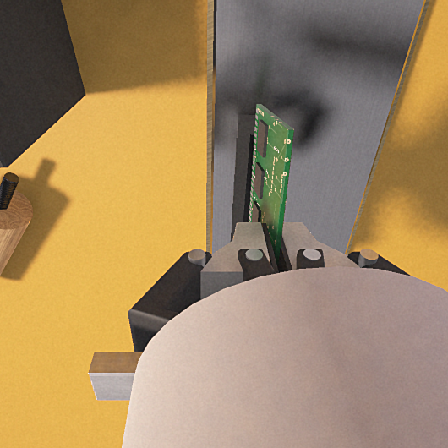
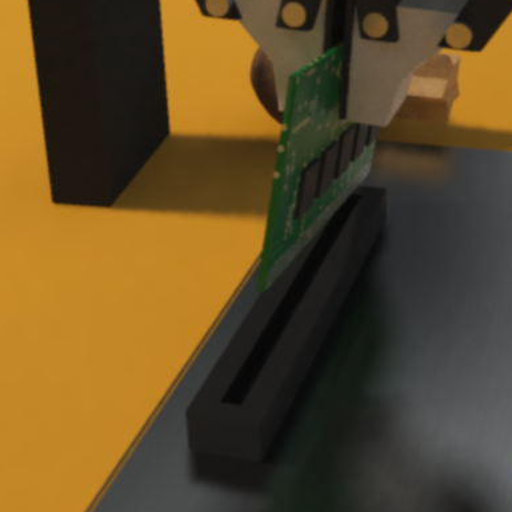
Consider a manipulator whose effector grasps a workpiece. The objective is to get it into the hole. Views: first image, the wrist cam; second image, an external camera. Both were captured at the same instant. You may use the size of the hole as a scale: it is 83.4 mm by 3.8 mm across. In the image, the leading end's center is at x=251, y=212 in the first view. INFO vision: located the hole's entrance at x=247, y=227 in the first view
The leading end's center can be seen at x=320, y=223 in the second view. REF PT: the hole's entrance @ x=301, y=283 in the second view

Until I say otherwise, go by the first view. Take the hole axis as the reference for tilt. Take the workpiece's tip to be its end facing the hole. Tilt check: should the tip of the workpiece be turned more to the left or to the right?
right
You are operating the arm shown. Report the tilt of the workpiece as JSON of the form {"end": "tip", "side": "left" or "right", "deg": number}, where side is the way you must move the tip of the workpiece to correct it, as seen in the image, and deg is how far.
{"end": "tip", "side": "right", "deg": 9}
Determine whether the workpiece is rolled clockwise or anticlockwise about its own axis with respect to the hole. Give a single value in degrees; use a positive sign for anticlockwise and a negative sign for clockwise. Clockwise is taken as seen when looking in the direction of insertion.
0
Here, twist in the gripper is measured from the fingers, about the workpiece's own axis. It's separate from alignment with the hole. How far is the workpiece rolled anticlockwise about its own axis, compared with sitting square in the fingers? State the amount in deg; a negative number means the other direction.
0
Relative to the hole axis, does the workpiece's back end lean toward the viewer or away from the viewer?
toward
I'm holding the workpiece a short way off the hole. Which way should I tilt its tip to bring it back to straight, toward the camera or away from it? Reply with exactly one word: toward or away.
toward
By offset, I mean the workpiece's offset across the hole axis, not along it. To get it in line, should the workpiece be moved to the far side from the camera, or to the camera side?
To the far side from the camera, 12.5 mm.
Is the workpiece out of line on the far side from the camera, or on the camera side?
On the camera side, 12.5 mm.
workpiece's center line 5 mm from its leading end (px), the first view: x=253, y=218
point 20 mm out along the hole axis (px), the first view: x=248, y=259
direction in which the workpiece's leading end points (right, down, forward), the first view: [-0.07, -0.47, 0.88]
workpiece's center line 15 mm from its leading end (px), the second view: x=332, y=153
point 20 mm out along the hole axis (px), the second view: x=298, y=190
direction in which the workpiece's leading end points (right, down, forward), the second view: [-0.14, 0.95, 0.29]
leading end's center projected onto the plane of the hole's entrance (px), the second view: x=321, y=253
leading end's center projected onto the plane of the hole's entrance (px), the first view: x=250, y=202
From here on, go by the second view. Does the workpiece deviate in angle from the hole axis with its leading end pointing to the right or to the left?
left
